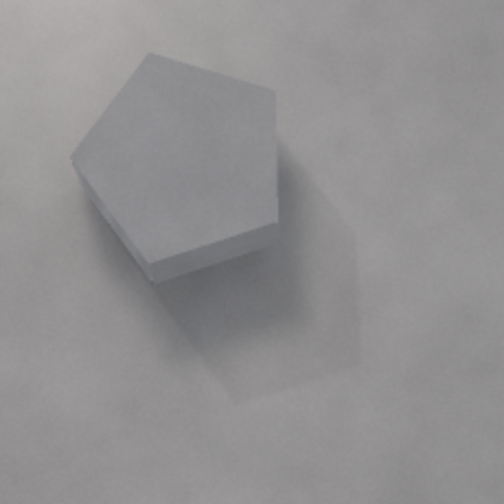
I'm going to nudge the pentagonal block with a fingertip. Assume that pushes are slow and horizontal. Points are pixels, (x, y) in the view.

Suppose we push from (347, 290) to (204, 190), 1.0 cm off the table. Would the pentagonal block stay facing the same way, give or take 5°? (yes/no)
yes
